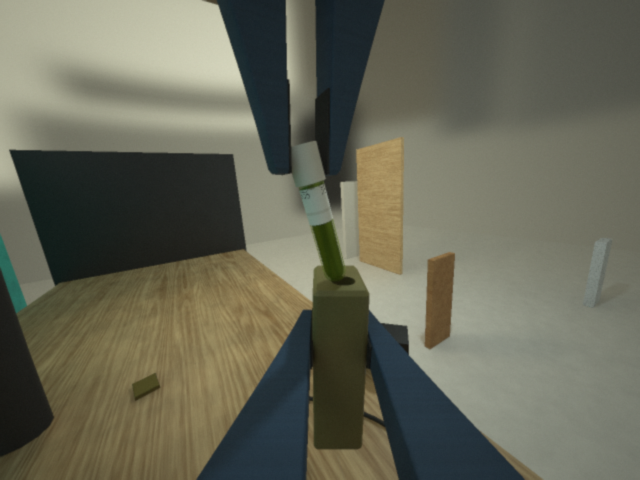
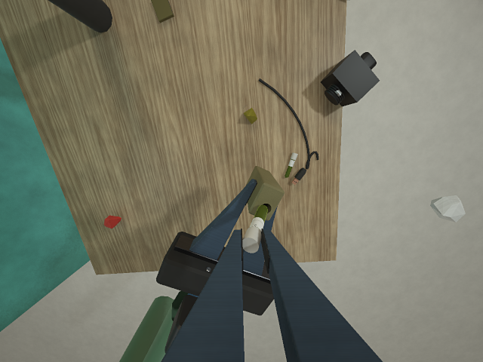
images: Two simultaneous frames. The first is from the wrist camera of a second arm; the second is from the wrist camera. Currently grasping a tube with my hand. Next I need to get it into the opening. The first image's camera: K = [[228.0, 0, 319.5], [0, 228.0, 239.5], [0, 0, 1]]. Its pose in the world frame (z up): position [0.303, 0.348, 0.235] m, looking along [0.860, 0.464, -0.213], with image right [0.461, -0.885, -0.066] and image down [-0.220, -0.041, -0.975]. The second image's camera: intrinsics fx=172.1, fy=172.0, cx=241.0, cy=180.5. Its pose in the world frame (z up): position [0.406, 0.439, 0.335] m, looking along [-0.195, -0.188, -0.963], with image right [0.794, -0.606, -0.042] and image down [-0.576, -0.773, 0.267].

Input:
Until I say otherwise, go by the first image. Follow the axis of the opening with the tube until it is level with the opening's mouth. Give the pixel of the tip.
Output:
(337,280)
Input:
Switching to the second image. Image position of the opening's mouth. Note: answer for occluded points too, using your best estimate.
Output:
(265,208)
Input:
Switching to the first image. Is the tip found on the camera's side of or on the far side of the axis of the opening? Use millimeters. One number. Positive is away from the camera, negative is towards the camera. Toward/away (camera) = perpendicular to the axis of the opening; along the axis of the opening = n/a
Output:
-0.2
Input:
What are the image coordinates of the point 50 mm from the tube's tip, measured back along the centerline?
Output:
(300,146)
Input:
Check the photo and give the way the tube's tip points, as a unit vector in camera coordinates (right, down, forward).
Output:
[0.26, 0.91, 0.33]
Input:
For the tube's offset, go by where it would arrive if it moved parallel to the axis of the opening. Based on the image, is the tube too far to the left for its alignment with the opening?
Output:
Yes
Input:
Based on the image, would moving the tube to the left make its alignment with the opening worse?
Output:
Yes
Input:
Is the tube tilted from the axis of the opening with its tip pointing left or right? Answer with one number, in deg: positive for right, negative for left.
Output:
14
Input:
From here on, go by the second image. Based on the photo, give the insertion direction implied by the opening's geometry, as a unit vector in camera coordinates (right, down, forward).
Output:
[-0.02, -0.29, 0.96]
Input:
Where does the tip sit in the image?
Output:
(263,207)
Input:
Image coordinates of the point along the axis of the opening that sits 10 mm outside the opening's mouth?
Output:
(267,214)
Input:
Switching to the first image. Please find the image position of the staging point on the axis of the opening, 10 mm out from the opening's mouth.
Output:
(343,256)
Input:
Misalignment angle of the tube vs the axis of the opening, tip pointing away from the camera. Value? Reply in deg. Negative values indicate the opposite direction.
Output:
9
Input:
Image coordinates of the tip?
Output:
(337,279)
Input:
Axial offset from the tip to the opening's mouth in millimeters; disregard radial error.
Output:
0.4 mm
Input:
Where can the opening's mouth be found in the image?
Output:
(343,280)
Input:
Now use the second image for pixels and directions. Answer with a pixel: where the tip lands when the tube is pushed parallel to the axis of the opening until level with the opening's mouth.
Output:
(263,207)
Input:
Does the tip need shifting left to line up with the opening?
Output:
No
